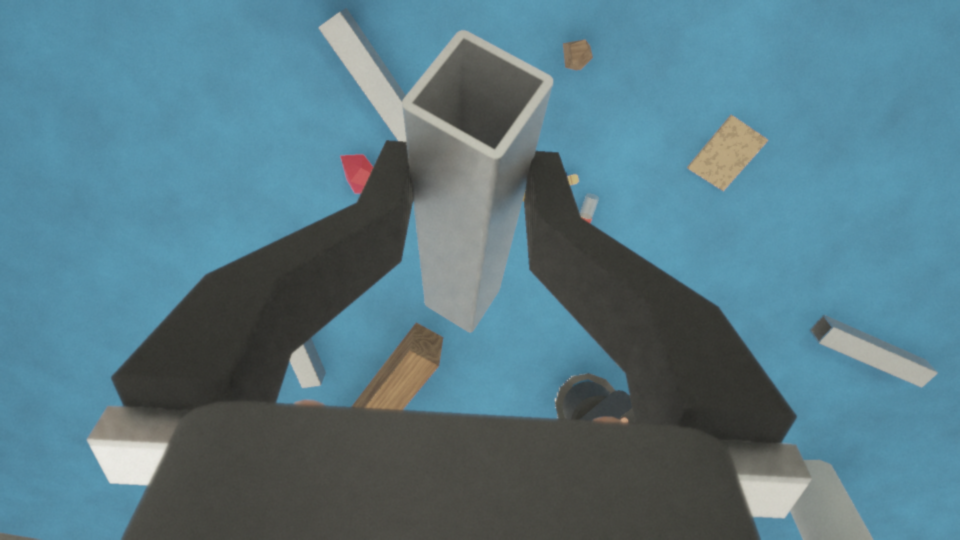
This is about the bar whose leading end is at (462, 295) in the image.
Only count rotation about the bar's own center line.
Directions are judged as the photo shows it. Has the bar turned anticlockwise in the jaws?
no
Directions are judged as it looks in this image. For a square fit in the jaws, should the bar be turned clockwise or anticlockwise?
anticlockwise
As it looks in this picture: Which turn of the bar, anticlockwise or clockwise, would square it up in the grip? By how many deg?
28.9 degrees anticlockwise
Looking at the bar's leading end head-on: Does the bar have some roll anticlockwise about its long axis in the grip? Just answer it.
yes
